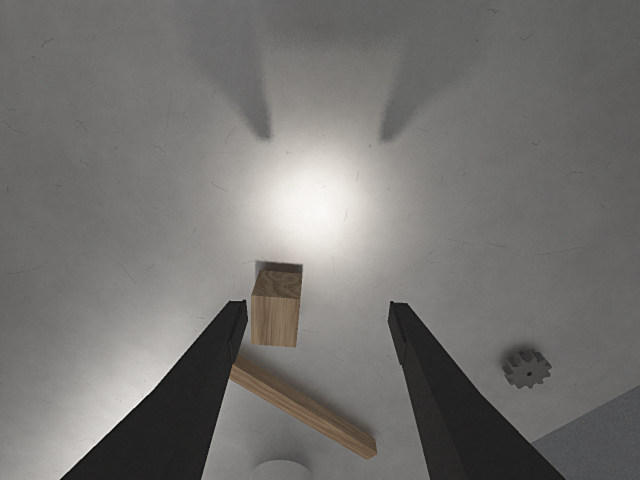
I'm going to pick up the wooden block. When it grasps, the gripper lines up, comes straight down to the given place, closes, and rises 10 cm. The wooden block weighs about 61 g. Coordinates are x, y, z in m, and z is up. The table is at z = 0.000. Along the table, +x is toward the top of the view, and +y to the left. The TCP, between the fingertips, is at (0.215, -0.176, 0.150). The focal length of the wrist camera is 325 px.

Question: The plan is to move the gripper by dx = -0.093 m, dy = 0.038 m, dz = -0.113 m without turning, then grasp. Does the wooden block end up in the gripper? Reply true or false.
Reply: true

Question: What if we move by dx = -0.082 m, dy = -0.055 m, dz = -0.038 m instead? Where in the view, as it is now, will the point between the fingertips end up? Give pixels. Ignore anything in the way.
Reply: (397, 371)

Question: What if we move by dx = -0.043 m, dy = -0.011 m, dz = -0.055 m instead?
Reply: (335, 311)

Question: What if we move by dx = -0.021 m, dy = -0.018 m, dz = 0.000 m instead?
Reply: (352, 343)

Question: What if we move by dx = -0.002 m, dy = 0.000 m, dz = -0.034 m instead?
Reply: (319, 277)

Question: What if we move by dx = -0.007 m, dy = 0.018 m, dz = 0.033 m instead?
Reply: (273, 374)

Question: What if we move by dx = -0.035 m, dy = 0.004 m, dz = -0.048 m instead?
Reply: (312, 309)

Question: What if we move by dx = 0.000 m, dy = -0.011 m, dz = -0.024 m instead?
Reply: (338, 283)

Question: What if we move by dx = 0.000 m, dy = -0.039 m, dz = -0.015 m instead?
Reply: (391, 293)
